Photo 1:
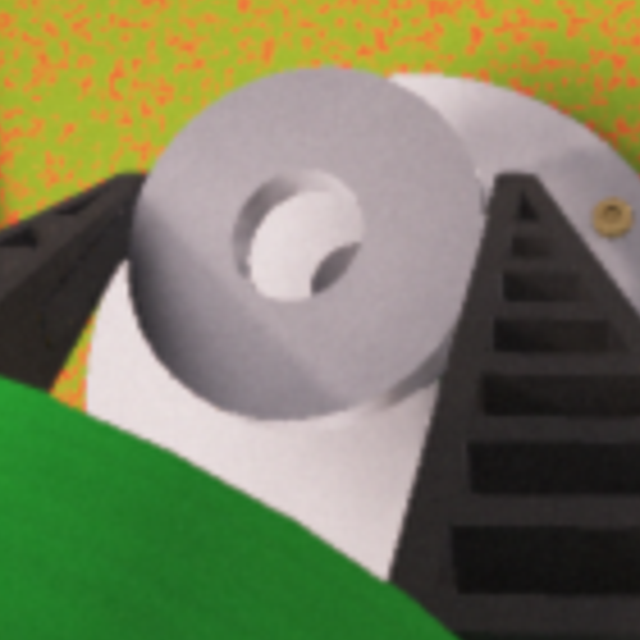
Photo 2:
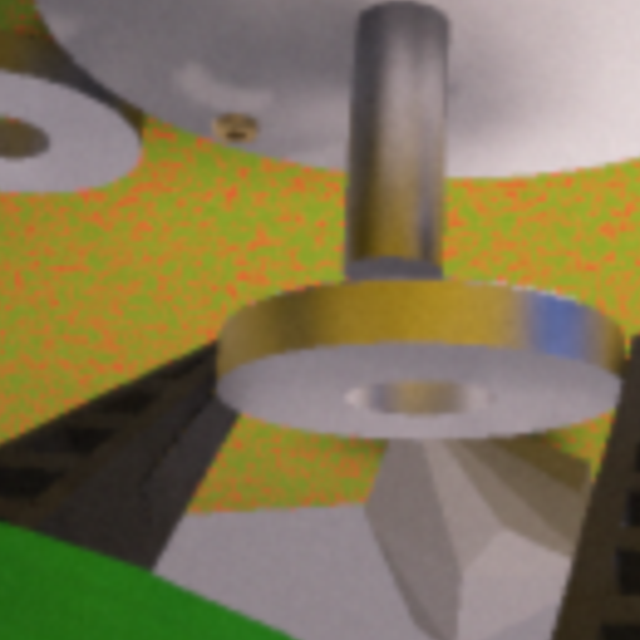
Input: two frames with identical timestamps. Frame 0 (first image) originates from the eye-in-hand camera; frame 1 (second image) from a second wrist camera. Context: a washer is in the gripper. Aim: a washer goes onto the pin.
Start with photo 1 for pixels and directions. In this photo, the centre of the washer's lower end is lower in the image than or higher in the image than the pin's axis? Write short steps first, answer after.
Leading end at [312, 252], pin at [353, 284]
Gap along the axis ≈ 7.9 mm
Pushed straight on, it lands at [330, 275]
Its miss has a component of 8.9 px up in the image
Scale that way ≈ 7.36 px/mm
Offset = 8.9 / 7.36 = 1.2 mm
=> Higher
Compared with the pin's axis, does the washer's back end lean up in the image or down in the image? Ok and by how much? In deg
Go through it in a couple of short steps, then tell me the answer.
Leading end at [312, 252]
10 mm back along its center line: [285, 221]
If it were straight, that would be at [286, 219]
The difference has a component of 1.7 px down in the image
At about 8.1 px/mm, that's 1.7 / 8.1 = 0.2 mm
Its back end leans asin(0.2 / 10) = 1° that way, so its leading end points up in the image
=> Down, 1°
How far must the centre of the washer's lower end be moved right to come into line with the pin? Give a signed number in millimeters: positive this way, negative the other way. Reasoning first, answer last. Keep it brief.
Leading end at [312, 252], pin at [353, 284]
Gap along the axis ≈ 7.9 mm
Pushed straight on, it lands at [330, 275]
Its miss has a component of 23.1 px left
Scale that way ≈ 7.45 px/mm
Offset = 23.1 / 7.45 = 3.1 mm
=> +3.1
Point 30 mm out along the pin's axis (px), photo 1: [275, 182]
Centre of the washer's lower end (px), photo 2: [421, 343]
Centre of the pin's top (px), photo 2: [393, 273]
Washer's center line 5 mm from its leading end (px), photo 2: [421, 387]
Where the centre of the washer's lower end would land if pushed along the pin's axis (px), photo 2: [422, 274]
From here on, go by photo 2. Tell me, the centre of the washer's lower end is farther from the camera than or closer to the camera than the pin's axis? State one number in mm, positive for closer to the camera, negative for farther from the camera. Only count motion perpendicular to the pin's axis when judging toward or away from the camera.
-0.3
